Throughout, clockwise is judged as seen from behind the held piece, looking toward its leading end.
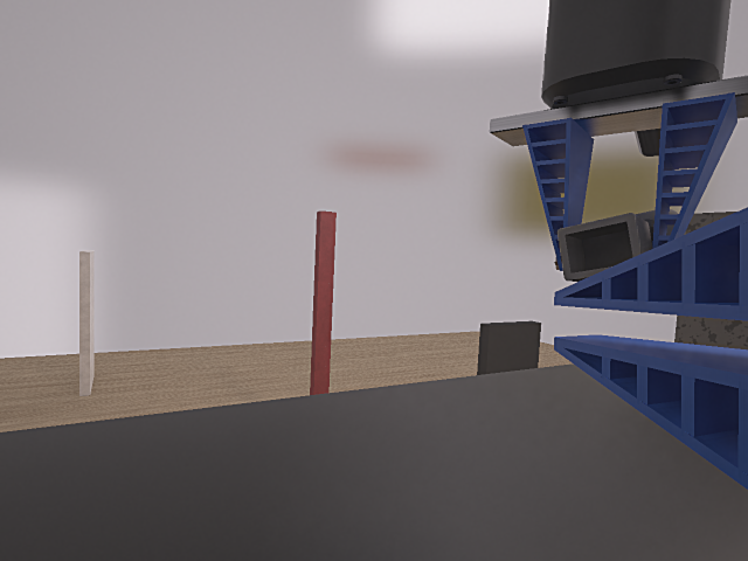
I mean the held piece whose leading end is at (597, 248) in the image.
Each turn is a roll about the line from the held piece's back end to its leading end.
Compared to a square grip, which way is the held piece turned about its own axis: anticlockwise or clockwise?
clockwise
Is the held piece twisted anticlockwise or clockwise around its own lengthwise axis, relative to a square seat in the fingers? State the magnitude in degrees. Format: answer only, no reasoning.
clockwise, 13.4°
